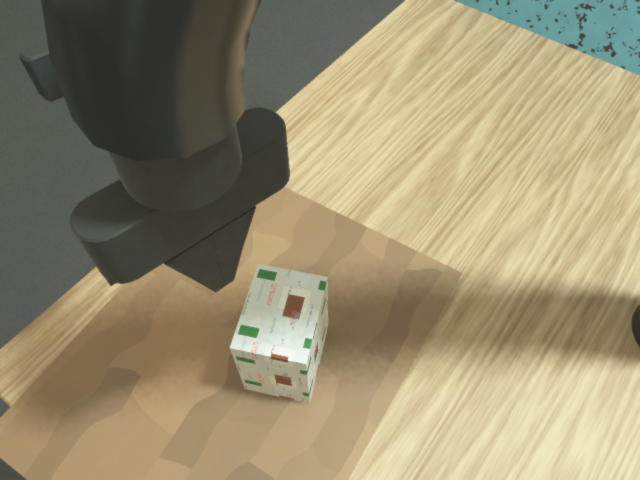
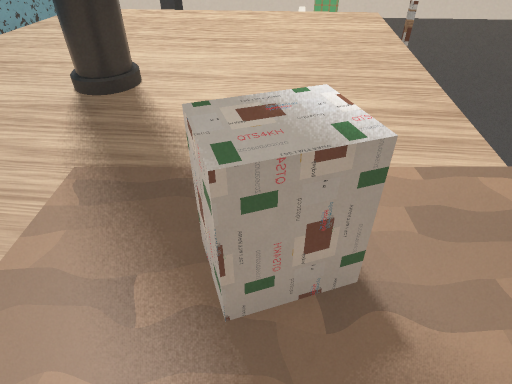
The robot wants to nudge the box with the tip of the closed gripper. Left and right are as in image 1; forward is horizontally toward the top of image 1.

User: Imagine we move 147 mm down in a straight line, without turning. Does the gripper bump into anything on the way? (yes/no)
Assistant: yes
